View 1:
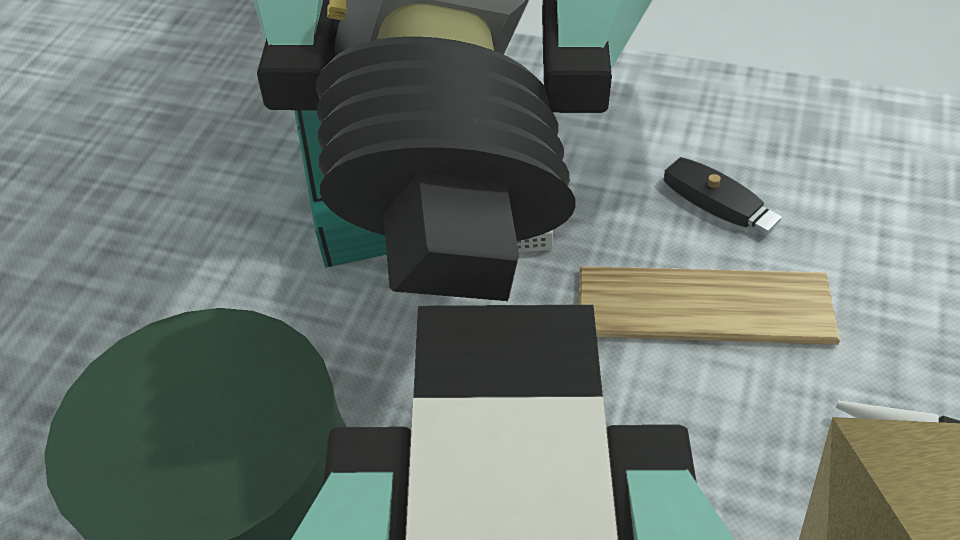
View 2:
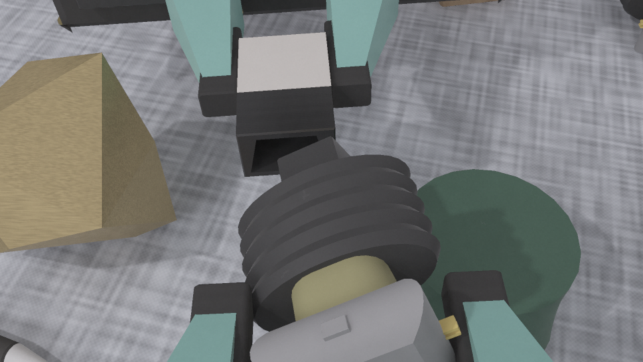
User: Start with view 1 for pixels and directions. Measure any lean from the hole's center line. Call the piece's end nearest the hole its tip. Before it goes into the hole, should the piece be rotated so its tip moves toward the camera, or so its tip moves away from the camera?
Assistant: It should be rotated so its tip moves toward the camera.

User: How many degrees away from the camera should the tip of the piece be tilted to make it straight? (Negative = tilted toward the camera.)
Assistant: -7°

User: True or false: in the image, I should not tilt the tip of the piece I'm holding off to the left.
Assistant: False

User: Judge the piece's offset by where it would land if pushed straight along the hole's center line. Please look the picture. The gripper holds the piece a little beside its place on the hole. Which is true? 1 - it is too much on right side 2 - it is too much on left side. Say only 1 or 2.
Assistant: 2

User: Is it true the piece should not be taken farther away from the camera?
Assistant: No
